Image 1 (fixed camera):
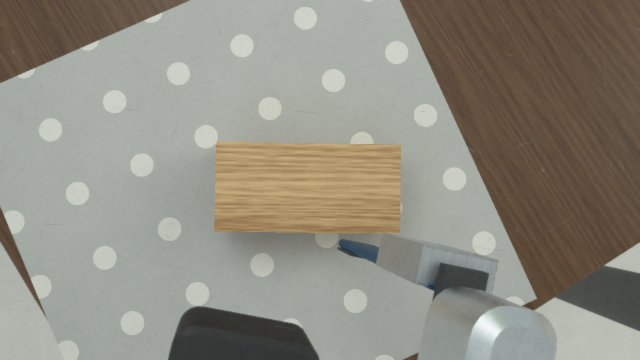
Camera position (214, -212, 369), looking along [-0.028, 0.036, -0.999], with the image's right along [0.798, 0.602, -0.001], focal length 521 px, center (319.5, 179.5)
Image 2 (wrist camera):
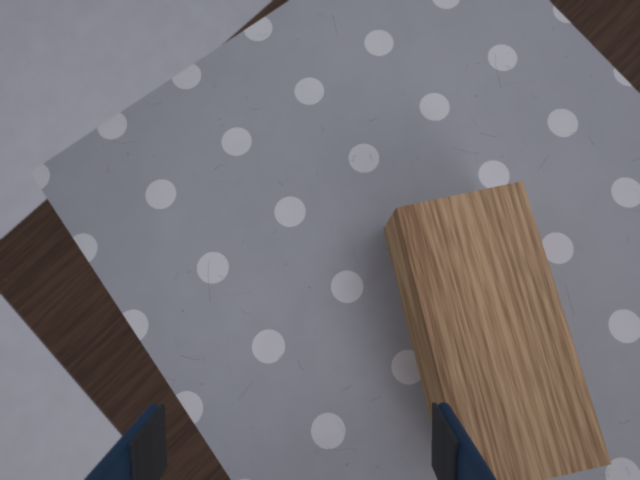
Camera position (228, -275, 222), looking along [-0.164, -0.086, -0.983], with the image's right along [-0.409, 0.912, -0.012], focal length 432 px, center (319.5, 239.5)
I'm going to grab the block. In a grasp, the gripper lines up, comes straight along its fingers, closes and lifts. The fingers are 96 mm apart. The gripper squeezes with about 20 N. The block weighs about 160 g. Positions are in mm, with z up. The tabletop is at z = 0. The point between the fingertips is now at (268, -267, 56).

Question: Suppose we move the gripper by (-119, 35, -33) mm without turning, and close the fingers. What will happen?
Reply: It's held firmly, and lifts cleanly.

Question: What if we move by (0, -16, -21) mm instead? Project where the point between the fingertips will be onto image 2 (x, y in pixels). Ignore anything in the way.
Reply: (267, 404)
